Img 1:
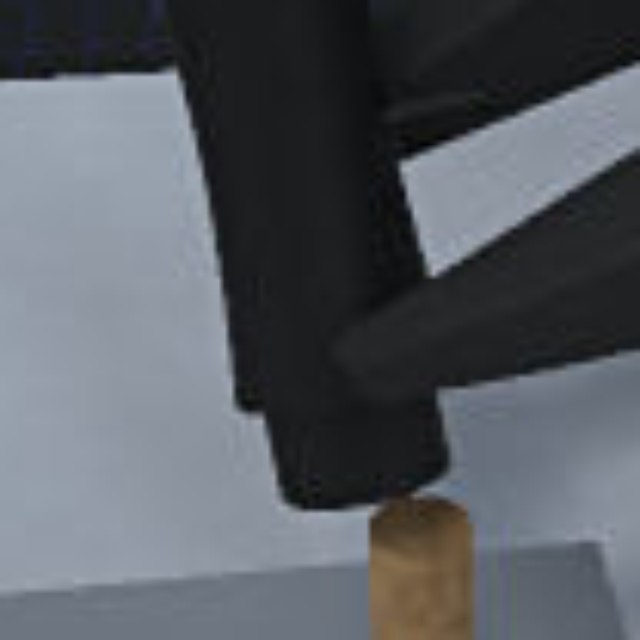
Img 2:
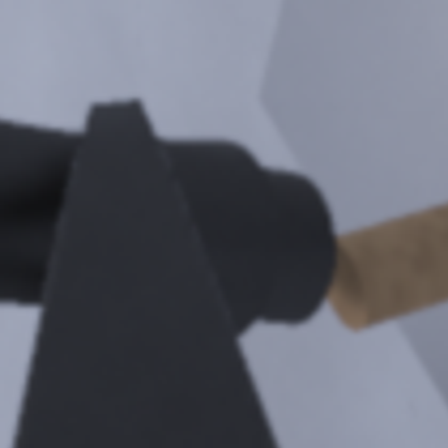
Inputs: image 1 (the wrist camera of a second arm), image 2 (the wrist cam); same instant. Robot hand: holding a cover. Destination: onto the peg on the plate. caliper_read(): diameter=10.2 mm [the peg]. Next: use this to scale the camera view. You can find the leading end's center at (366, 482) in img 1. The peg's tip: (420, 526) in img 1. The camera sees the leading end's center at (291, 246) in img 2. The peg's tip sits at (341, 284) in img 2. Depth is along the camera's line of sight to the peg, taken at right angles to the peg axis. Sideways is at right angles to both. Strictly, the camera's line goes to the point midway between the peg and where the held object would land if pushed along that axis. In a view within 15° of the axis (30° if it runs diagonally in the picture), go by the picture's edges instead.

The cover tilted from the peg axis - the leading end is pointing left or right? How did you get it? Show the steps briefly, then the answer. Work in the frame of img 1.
Leading end at (366, 482)
30 mm back along its center line: (302, 175)
If it were straight, that would be at (357, 209)
The difference has a component of 57.4 px left
At about 11.12 px/mm, that's 57.4 / 11.12 = 5.2 mm
Its back end leans asin(5.2 / 30) = 10° that way, so its leading end points right
=> Right

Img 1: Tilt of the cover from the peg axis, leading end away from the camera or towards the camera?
Towards

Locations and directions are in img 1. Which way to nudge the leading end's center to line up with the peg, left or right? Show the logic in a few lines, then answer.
Leading end at (366, 482), peg at (420, 526)
Gap along the axis ≈ 4.3 mm
Pushed straight on, it lands at (367, 517)
Its miss has a component of 52.2 px left
Scale that way ≈ 10.36 px/mm
Offset = 52.2 / 10.36 = 5.0 mm
=> Right

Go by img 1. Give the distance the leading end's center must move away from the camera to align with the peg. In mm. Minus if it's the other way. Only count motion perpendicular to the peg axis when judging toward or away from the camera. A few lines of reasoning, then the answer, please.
Img 1: leading end at (366, 482), peg at (420, 526)
Img 2: leading end at (291, 246), peg at (341, 284)
Let g be the gap along the axis, d the offset away from img 1's camera, and s the offset to the right in img 1
s ≈ -5.0 mm
In img 1 it looks 4.3 mm out along the axis: 0.78 g + 0.62 d + 0.01 s = 4.3
In img 2 it looks 3.9 mm out along the axis: 0.9 g - 0.41 d - 0.15 s = 3.9
Solving: g = 4.3 mm, d = 1.7 mm
=> -1.7
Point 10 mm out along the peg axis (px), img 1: (419, 442)
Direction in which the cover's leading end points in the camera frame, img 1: [0.20, 0.94, 0.26]
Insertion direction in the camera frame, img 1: [0.04, 0.80, 0.60]
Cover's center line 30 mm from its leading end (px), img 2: (69, 218)
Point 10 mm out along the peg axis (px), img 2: (265, 308)
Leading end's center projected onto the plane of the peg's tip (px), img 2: (323, 237)

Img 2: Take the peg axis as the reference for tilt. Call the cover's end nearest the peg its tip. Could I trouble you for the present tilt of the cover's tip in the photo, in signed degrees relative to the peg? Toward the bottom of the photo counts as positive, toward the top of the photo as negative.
+17°
